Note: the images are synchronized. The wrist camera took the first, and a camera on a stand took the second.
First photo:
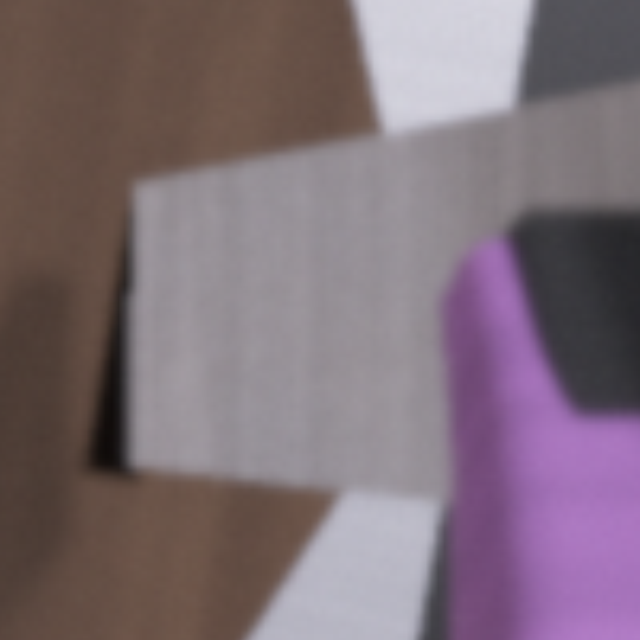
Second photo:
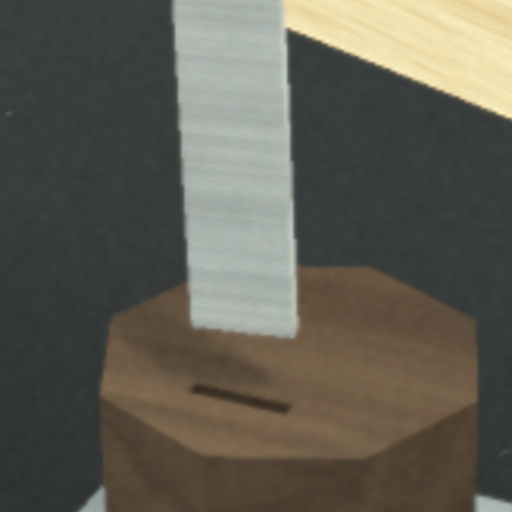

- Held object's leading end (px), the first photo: (155,324)
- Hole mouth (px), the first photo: (134,340)
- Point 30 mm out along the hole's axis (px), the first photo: (240,328)
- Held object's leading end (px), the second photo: (244,328)
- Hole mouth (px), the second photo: (240,396)
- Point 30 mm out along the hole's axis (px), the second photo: (236,227)
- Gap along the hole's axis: 11.8 mm
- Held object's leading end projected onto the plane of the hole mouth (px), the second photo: (245,393)
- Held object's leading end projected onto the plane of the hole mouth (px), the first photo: (117,329)

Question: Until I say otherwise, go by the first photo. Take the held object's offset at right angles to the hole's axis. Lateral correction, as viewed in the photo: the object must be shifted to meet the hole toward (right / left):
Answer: Right

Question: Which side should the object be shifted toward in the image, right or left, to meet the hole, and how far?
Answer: Right, 1.0 mm

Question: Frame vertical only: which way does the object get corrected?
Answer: Toward the bottom

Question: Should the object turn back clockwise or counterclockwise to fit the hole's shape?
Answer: clockwise

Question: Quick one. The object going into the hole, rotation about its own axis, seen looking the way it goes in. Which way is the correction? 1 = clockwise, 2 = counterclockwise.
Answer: 1

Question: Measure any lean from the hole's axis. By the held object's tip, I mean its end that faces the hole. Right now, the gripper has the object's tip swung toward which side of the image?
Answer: Left

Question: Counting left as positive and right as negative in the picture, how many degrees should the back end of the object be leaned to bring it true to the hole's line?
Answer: 2°
